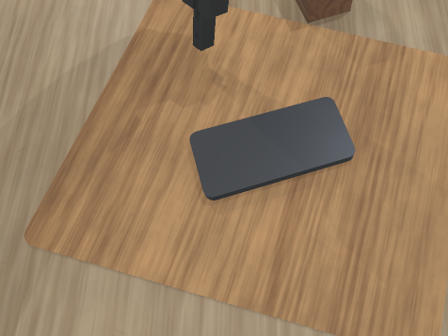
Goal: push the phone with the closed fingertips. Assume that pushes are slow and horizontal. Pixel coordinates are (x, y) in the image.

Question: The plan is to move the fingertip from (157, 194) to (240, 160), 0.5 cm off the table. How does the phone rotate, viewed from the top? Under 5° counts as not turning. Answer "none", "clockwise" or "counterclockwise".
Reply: none
